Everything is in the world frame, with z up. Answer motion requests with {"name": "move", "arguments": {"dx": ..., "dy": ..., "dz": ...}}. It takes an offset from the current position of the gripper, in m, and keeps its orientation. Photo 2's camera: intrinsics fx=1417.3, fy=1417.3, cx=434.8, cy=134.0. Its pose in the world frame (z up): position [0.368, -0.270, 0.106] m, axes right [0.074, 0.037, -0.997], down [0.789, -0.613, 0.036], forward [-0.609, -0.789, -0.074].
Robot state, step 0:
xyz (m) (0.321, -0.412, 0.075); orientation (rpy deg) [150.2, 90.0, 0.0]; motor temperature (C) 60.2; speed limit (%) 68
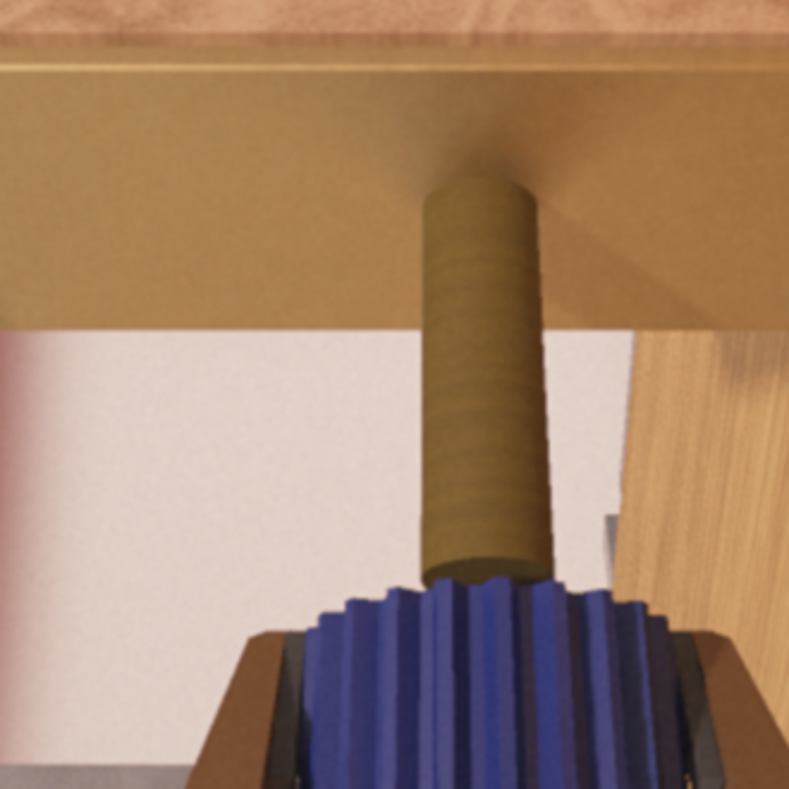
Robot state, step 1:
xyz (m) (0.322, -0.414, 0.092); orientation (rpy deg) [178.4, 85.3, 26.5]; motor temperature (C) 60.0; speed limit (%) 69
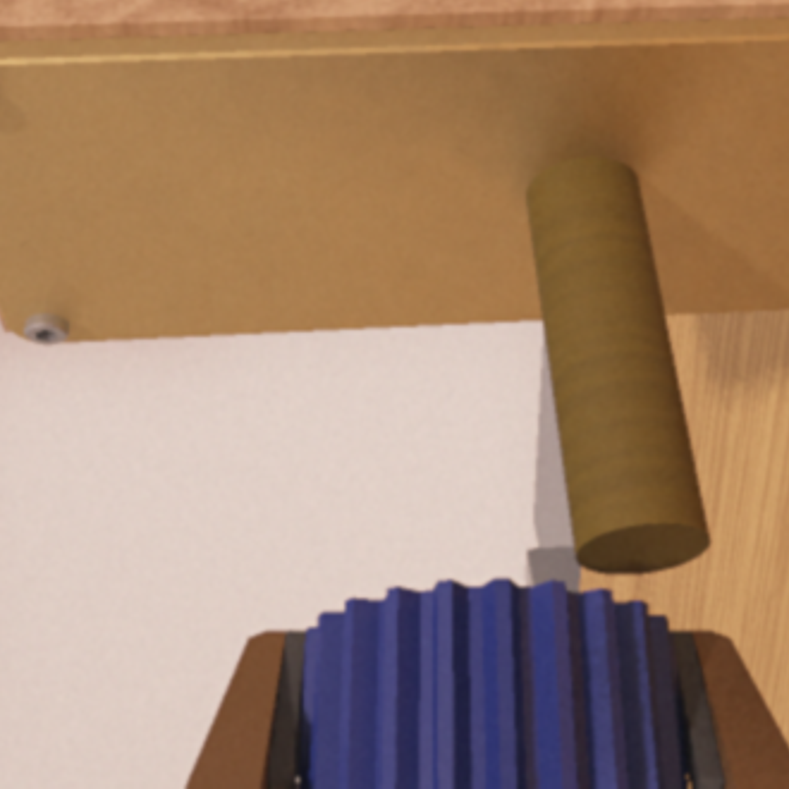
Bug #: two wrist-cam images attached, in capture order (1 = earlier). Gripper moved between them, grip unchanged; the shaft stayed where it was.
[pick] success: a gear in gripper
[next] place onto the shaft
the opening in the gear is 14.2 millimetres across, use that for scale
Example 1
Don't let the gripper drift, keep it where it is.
{"name": "move", "arguments": {"dx": 0.000, "dy": 0.000, "dz": 0.000}}
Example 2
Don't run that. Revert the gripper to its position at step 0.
{"name": "move", "arguments": {"dx": -0.001, "dy": 0.002, "dz": -0.017}}
